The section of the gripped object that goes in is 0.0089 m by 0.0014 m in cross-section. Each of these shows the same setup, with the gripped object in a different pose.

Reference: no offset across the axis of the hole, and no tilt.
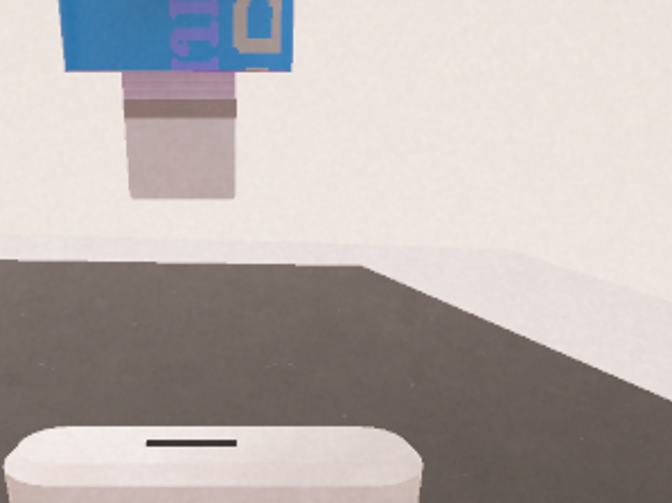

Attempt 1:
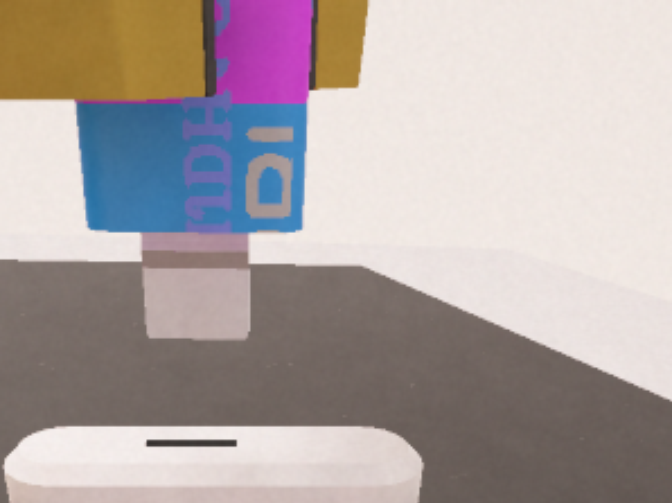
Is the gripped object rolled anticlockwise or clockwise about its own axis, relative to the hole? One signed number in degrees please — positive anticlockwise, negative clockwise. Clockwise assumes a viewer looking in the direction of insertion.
-3

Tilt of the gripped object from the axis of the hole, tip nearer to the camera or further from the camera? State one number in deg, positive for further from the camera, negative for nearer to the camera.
0

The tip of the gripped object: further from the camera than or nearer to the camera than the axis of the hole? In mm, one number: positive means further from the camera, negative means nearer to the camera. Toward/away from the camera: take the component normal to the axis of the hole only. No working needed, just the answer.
-3

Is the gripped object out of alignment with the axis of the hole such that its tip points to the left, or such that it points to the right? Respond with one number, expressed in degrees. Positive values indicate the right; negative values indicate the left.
0

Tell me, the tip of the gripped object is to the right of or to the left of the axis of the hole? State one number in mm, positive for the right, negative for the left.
1
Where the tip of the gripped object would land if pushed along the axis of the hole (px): [201, 456]

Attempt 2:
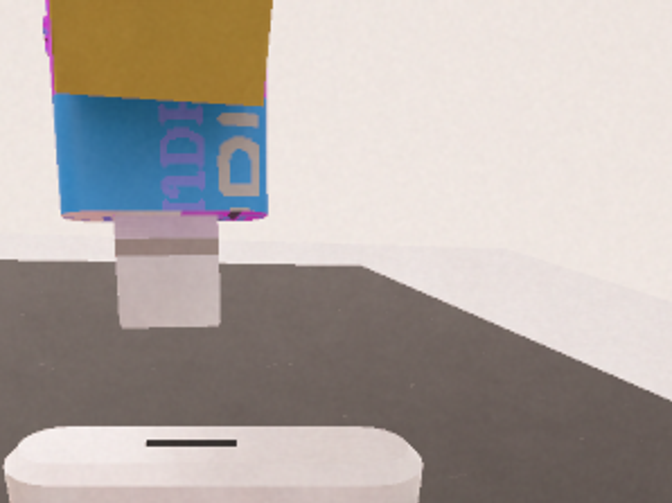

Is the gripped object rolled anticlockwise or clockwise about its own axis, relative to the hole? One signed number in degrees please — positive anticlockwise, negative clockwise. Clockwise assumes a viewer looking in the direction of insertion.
8

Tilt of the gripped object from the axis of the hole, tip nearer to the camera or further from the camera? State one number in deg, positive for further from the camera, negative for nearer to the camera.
-16

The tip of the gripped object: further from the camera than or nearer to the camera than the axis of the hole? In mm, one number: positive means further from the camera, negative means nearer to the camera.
-2

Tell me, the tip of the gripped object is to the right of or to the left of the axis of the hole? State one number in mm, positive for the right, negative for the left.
-2
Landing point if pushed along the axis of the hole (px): [175, 451]

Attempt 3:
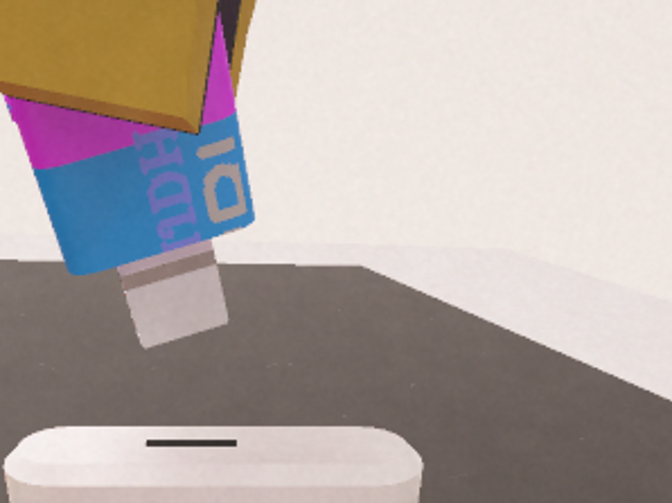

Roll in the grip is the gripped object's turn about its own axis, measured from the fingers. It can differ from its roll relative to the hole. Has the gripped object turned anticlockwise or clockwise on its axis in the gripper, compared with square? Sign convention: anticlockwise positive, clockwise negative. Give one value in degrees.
15

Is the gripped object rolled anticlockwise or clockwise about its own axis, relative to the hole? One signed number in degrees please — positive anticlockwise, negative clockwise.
14

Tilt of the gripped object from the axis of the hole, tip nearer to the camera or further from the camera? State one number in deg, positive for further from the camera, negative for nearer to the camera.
9

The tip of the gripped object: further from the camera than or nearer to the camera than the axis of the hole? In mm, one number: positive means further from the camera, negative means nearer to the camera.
5

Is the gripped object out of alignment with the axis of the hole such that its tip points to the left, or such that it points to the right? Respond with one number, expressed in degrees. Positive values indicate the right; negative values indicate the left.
12

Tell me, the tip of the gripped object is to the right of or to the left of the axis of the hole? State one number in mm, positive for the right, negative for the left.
0
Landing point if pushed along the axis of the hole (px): [187, 424]
